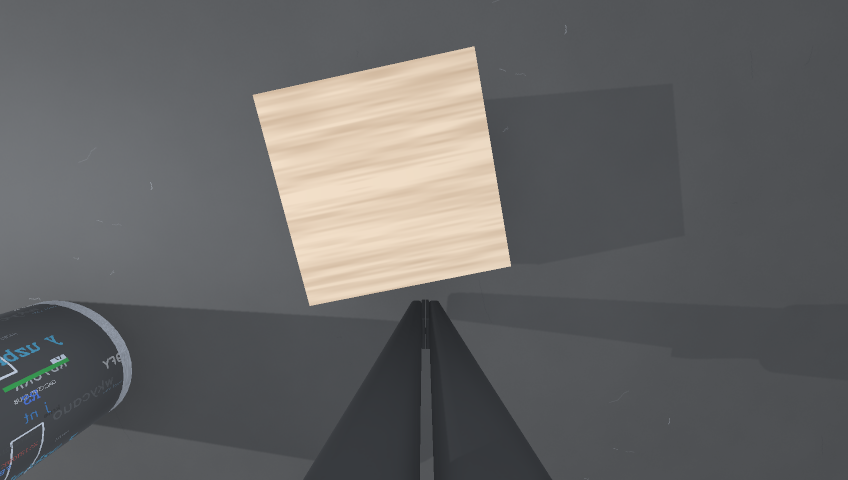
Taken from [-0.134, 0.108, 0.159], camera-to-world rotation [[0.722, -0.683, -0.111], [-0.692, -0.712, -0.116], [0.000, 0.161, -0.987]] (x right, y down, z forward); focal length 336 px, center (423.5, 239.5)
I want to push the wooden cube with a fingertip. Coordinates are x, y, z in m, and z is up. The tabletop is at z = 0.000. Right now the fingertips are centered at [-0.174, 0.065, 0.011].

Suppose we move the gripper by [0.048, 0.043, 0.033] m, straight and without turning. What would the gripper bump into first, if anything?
The wooden cube

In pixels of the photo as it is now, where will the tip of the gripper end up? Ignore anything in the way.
[441, 166]

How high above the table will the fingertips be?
0.045 m
